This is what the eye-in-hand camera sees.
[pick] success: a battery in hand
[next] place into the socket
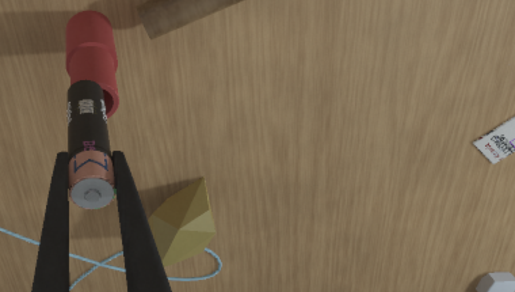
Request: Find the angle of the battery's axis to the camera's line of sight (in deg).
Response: 37°
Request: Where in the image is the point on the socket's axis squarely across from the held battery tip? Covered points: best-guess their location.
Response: [95, 107]
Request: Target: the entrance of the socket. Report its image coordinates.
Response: [94, 103]
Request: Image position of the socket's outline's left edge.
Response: [76, 104]
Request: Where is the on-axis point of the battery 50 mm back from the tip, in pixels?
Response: [92, 193]
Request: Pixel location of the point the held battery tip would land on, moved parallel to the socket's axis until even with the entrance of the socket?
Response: [84, 90]
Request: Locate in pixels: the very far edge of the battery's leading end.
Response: [86, 108]
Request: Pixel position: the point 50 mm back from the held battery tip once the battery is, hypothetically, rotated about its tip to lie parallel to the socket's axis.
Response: [90, 193]
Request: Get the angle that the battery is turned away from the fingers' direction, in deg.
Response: 5°
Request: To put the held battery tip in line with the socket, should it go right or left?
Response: right
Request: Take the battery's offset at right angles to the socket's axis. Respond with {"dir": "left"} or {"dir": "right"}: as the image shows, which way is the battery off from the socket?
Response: {"dir": "left"}
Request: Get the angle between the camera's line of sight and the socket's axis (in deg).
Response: 37°
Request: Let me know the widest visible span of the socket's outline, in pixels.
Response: 37 px
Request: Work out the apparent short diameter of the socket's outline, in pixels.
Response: 30 px
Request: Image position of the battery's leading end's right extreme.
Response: [103, 92]
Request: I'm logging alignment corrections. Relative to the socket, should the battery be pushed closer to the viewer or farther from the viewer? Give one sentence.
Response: It should be pushed farther from the viewer.
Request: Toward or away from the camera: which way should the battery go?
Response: Away from the camera
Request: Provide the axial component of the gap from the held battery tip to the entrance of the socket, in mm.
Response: 2.6 mm
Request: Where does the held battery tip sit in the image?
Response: [85, 94]
